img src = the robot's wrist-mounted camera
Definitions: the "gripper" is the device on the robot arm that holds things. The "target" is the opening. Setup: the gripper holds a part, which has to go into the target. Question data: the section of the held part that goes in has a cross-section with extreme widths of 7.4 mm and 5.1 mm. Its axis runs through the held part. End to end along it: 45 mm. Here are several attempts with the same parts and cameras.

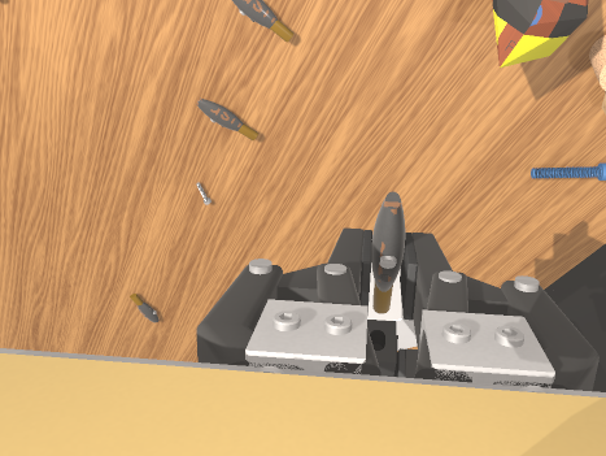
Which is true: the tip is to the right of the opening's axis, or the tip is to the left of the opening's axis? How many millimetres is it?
0 mm
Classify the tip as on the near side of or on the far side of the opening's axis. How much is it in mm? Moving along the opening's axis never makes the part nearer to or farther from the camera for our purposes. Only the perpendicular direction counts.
0 mm
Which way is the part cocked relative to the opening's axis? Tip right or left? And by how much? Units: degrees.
0°
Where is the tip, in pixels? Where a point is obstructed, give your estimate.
(381, 303)
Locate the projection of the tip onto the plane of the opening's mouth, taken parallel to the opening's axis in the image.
(377, 340)
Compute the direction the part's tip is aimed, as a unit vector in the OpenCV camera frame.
[-0.01, 0.66, 0.75]

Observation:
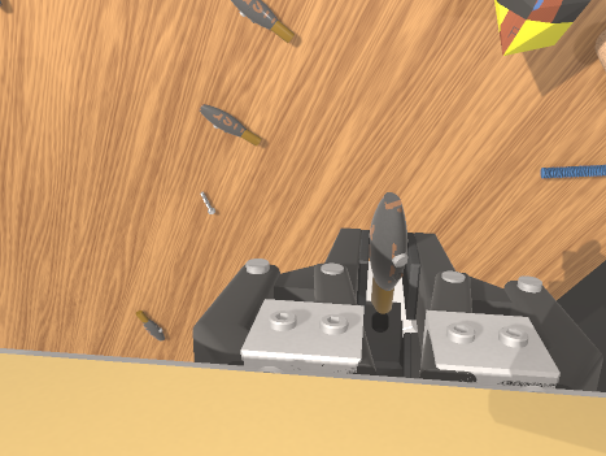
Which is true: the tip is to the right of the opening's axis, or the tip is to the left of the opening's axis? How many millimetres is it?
0 mm
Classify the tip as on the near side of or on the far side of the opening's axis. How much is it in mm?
0 mm
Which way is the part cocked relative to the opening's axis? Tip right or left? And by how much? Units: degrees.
Left, 2°
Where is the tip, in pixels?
(381, 303)
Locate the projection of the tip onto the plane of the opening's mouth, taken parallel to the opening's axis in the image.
(380, 321)
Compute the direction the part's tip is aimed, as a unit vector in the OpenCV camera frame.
[-0.01, 0.66, 0.75]

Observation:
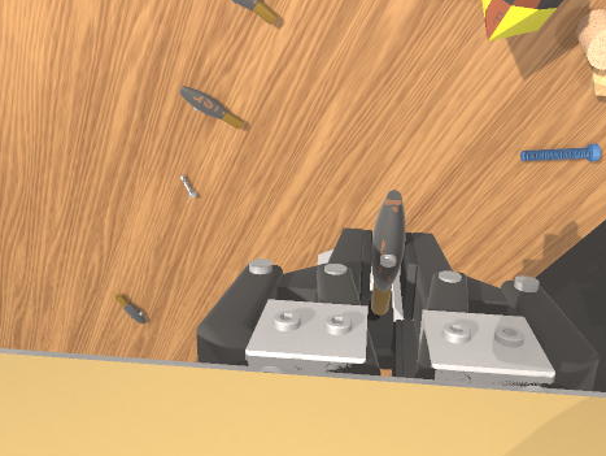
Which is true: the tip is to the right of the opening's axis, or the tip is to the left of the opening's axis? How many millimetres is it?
Right, 2 mm
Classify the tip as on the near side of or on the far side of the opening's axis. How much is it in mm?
Near side, 4 mm
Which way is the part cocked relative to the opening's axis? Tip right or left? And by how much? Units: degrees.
Left, 1°
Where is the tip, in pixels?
(379, 304)
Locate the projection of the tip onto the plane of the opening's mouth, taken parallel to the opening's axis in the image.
(378, 322)
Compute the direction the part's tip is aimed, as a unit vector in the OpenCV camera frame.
[-0.03, 0.68, 0.74]

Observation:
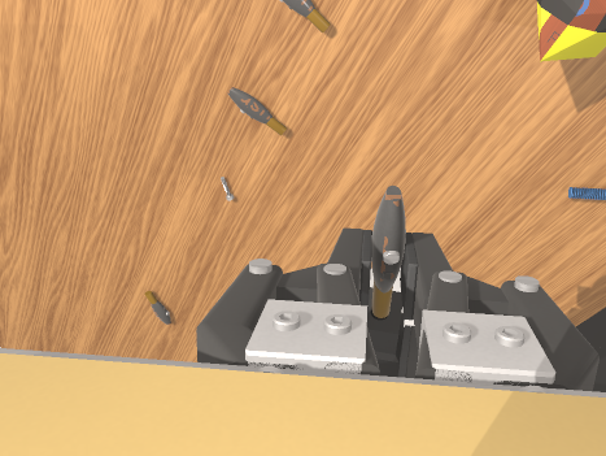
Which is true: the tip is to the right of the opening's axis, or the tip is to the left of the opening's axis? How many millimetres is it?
0 mm
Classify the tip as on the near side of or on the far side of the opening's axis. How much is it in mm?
0 mm
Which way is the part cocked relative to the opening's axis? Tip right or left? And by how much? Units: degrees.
0°
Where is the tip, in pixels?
(380, 308)
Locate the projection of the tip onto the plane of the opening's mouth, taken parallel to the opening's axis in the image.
(380, 309)
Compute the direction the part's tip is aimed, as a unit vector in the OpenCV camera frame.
[-0.03, 0.72, 0.69]

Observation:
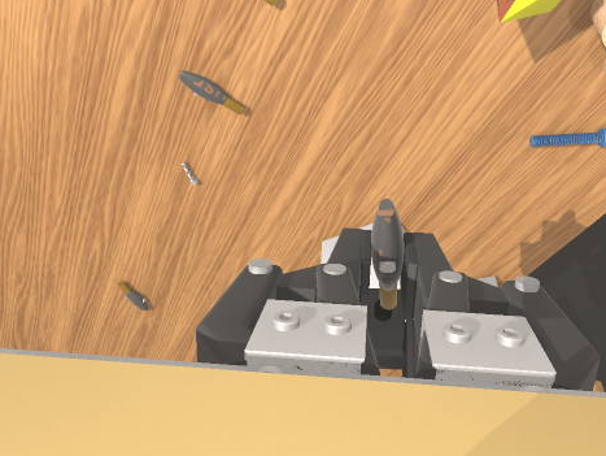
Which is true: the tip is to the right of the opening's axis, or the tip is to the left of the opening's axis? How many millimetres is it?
Right, 1 mm
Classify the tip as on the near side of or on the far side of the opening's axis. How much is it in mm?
Far side, 2 mm
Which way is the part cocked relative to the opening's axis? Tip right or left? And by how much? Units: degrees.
Right, 4°
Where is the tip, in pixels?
(388, 298)
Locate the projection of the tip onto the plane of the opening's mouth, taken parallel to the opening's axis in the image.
(387, 305)
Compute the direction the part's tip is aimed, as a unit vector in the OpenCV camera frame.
[0.07, 0.59, 0.80]

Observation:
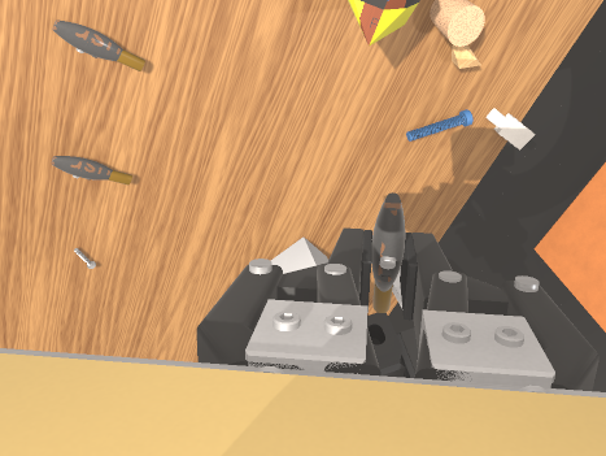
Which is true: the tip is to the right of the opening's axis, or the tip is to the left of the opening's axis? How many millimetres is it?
Right, 1 mm
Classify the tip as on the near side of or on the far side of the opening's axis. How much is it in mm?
Near side, 1 mm
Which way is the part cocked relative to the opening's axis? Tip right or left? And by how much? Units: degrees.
0°
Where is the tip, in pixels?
(381, 302)
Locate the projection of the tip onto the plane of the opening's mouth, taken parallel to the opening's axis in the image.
(377, 337)
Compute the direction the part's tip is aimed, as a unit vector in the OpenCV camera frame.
[-0.01, 0.65, 0.76]

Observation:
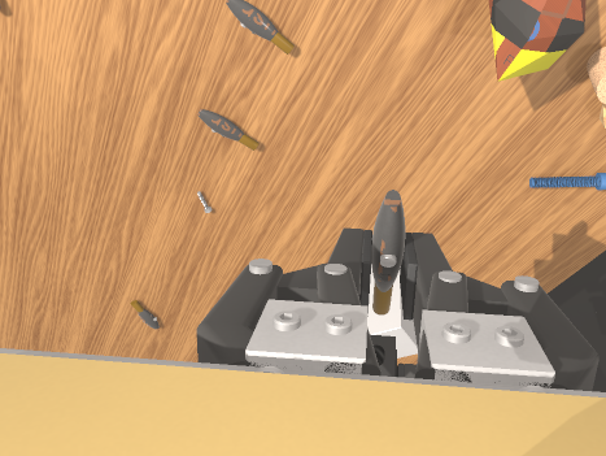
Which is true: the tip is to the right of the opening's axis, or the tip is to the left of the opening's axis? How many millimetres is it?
0 mm
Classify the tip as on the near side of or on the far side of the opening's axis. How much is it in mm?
Far side, 2 mm
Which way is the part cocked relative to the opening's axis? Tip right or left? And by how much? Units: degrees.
0°
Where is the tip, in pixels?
(381, 304)
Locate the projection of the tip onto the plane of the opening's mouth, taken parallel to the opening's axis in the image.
(376, 349)
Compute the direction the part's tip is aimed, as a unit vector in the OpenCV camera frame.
[-0.02, 0.68, 0.74]

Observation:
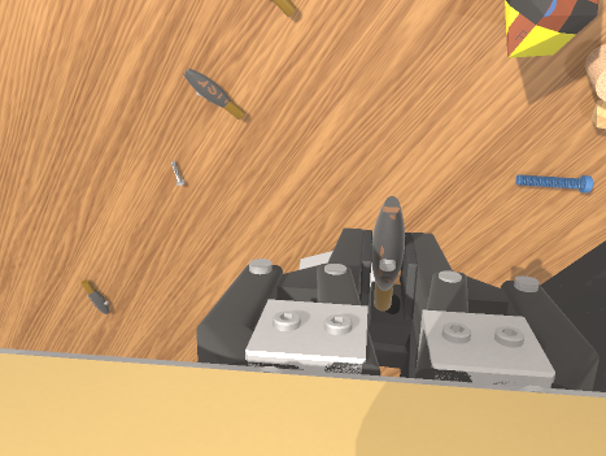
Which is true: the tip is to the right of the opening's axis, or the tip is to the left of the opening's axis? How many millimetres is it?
Left, 3 mm
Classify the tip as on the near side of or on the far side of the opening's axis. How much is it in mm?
Near side, 2 mm
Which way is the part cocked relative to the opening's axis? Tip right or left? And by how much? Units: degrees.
Right, 6°
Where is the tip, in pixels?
(382, 300)
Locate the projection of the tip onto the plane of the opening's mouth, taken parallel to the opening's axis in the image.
(380, 306)
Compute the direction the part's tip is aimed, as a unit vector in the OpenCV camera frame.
[0.00, 0.62, 0.79]
